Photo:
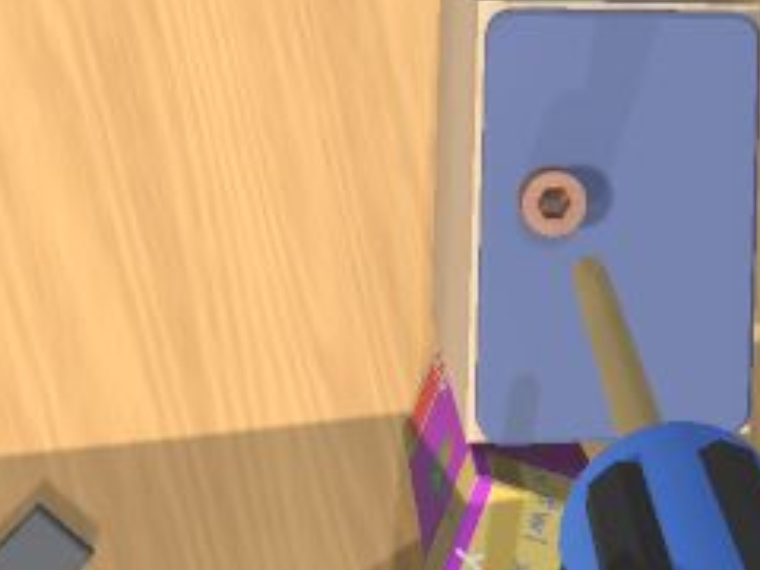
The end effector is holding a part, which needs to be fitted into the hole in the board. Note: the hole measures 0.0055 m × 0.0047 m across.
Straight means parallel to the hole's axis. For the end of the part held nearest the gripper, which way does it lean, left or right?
left
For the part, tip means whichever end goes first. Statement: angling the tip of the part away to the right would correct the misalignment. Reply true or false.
false
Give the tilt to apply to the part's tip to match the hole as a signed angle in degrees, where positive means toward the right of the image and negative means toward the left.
-3°
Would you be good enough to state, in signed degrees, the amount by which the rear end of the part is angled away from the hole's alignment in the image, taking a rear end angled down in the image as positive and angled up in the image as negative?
+3°
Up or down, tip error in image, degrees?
Up 3°
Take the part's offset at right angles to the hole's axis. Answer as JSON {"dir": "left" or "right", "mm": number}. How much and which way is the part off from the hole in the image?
{"dir": "left", "mm": 2.5}
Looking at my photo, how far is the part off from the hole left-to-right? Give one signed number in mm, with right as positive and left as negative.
-2.5 mm
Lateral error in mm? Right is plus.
-2.5 mm
